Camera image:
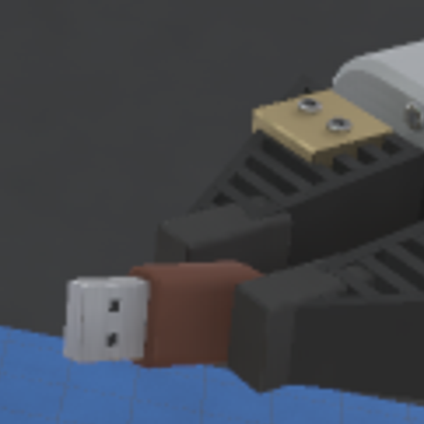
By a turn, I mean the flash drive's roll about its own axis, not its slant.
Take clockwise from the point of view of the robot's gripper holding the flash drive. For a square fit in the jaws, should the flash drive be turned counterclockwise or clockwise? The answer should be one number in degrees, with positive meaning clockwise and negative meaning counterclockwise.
-16
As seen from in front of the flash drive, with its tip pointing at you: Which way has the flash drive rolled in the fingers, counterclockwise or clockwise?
Counterclockwise
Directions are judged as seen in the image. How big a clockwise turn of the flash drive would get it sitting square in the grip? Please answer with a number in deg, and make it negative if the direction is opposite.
16
